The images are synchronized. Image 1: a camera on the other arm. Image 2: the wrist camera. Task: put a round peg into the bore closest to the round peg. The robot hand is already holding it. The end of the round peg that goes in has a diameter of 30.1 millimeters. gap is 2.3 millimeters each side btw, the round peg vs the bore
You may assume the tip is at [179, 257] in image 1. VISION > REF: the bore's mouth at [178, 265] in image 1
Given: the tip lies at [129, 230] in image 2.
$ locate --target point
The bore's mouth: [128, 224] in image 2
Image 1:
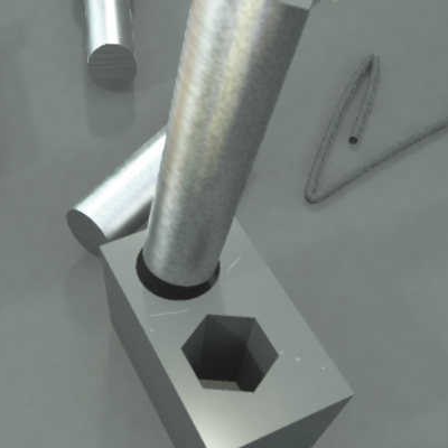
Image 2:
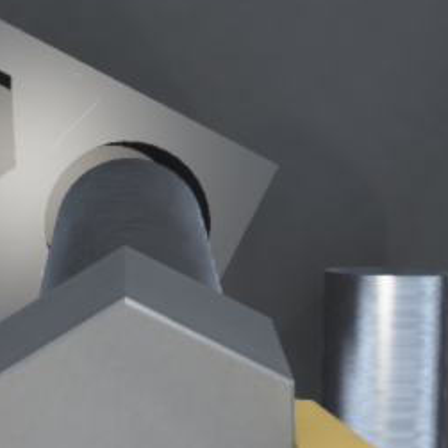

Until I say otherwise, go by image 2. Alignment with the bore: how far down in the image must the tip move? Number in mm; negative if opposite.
-1
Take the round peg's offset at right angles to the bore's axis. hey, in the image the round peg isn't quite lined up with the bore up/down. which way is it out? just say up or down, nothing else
down
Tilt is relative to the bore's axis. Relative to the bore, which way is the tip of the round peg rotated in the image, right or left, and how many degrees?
Right, 4 degrees
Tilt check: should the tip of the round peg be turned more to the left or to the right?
left
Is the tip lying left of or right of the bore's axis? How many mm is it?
0 mm
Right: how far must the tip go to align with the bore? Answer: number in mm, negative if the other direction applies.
0
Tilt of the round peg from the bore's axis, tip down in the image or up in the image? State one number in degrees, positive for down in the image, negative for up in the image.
-10
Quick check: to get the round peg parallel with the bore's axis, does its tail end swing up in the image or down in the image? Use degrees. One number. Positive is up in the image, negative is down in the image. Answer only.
10
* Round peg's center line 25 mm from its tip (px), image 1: [193, 207]
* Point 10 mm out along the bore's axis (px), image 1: [178, 249]
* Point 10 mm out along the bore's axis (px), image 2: [131, 226]
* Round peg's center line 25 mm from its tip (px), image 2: [129, 260]
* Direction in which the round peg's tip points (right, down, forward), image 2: [-0.02, -0.23, 0.97]
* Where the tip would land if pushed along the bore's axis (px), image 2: [127, 229]
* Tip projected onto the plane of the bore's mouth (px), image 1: [179, 263]
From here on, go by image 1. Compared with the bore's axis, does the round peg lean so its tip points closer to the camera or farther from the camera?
Closer
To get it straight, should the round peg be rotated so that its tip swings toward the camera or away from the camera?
Away from the camera
